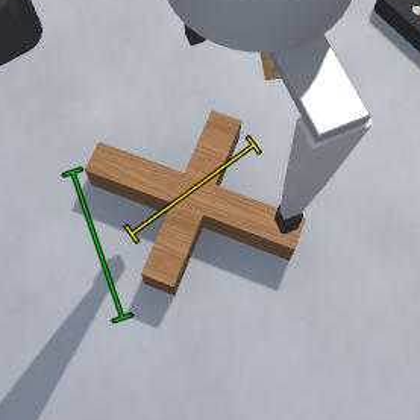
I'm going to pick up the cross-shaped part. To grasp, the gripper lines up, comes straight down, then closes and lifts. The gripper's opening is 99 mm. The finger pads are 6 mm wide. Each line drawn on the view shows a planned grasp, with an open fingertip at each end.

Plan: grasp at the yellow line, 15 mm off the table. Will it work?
Yes
